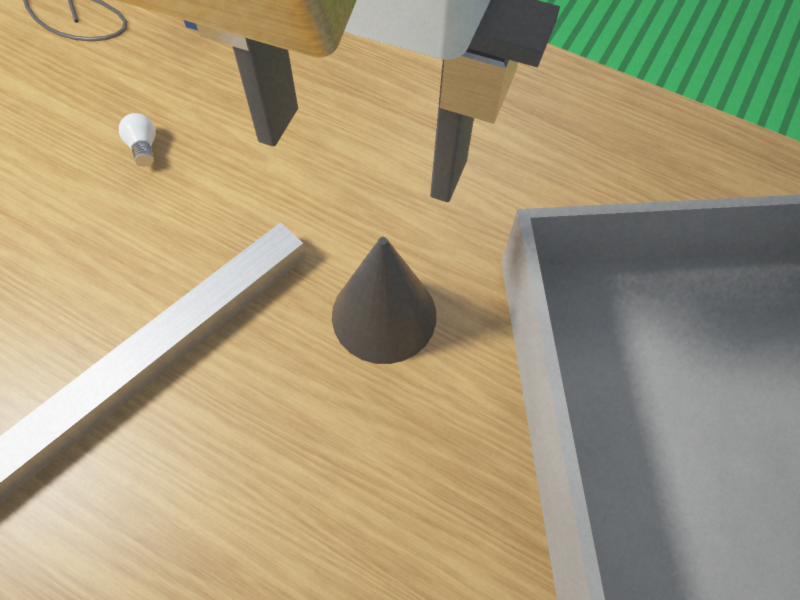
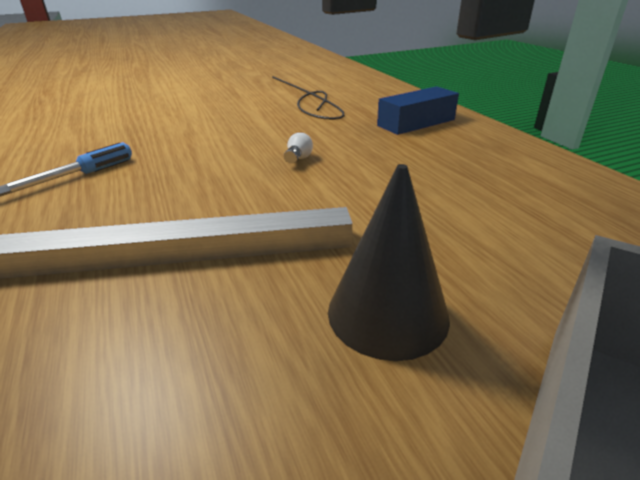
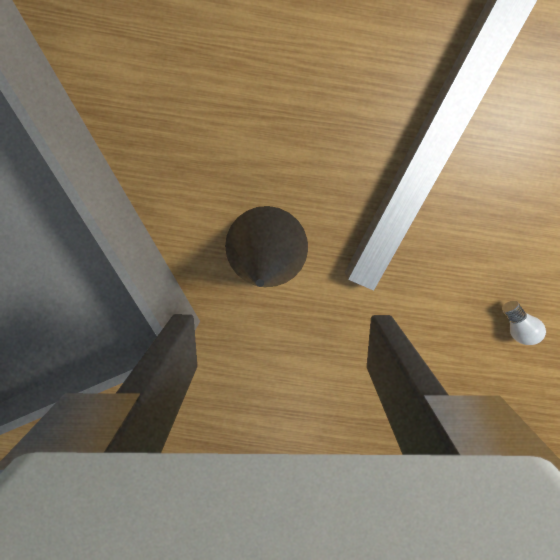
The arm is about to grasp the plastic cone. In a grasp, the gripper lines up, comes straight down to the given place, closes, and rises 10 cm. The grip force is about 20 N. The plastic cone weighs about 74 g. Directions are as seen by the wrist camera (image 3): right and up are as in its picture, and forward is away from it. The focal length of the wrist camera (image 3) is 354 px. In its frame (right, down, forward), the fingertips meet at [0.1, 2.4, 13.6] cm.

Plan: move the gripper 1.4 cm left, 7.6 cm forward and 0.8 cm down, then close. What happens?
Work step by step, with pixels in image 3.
Open fingertips: [202, 332] and [312, 332]
Their height above the table: 6.0 cm
Way in: clear.
Between the pads: nothing. They close 1.7 cm to the side of it.
Answer: The fingers miss it, and close on air.

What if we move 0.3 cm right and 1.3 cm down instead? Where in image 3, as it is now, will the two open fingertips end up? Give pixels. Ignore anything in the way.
[203, 375] and [375, 376]

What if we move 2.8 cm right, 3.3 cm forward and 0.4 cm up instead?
[271, 319] and [410, 320]
